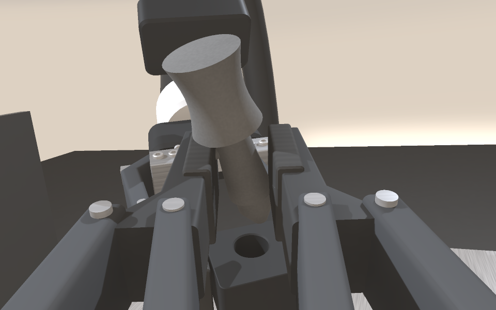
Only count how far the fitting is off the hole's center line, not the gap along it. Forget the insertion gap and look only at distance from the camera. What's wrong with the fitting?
Too far from the camera.

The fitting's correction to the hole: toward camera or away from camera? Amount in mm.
Toward camera, 2 mm.

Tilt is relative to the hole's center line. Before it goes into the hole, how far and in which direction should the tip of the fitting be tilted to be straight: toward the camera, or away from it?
10° toward the camera

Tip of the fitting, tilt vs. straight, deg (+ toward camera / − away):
-10°

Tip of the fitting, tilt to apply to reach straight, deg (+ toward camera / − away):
10°

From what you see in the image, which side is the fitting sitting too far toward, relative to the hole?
The right

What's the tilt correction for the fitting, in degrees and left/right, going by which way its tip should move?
14° left
